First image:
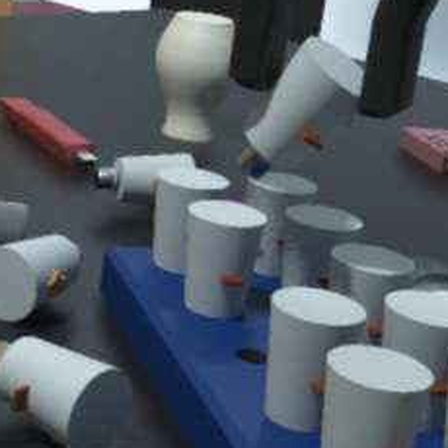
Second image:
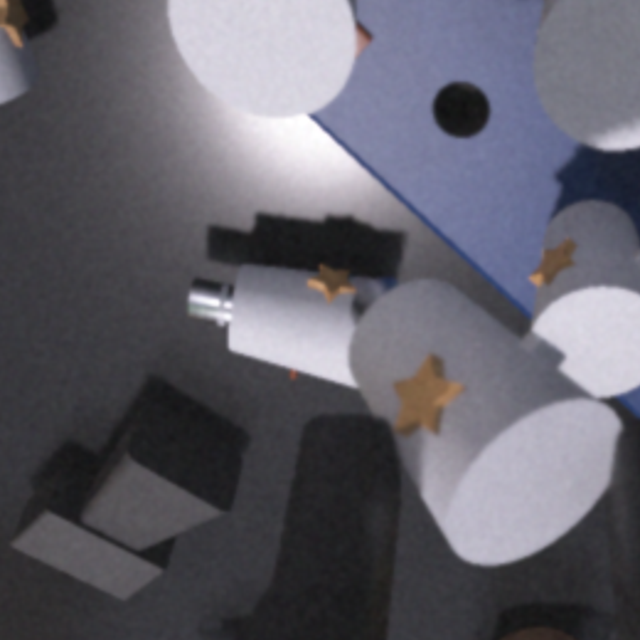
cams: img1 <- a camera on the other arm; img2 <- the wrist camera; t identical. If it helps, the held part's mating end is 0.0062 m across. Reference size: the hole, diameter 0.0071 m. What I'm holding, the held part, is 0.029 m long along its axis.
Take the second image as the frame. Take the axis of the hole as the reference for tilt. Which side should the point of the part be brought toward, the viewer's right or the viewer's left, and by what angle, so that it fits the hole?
The viewer's right, 32°

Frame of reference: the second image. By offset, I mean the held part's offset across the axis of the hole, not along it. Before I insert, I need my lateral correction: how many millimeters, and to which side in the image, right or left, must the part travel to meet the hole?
7 mm, right

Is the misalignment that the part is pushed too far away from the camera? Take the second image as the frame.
Yes

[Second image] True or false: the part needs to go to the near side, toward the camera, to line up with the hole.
True
